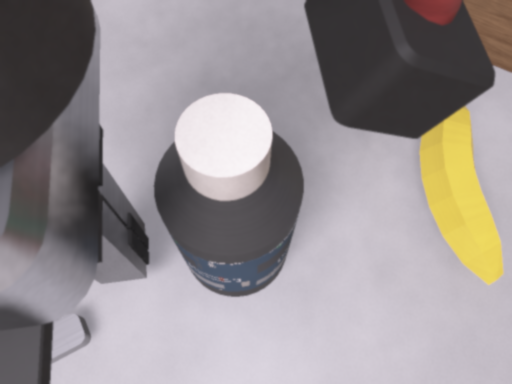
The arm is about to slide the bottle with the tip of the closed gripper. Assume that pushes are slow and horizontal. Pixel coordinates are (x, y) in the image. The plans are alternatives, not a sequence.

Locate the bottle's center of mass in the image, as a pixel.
[232, 213]

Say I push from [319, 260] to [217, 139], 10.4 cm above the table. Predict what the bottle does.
It starts to tip over.

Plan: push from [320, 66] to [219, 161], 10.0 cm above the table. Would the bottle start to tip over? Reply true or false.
true

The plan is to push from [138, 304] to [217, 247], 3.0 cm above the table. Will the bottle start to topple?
No.

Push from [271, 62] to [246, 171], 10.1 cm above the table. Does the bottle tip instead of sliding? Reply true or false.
true
